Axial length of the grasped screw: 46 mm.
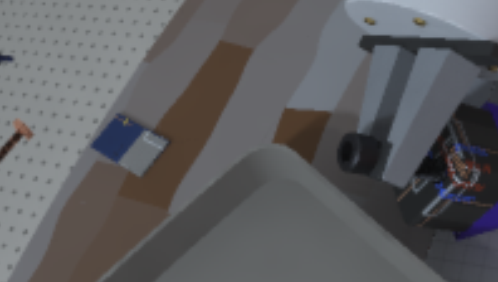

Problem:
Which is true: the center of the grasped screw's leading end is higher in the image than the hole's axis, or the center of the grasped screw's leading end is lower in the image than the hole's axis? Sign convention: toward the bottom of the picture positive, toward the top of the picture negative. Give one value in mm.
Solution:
-0.1

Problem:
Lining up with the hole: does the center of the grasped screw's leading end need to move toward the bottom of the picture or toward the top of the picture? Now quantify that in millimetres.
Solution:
0.1 mm down
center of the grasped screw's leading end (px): [439, 170]
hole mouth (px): [439, 170]
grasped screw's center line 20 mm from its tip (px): [401, 162]
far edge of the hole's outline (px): [430, 169]
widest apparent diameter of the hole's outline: 27 px
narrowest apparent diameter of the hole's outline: 17 px
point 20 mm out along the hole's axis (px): [401, 163]
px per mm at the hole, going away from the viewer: 1.5
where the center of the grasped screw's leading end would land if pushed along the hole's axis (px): [439, 170]
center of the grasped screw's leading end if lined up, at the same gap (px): [438, 170]
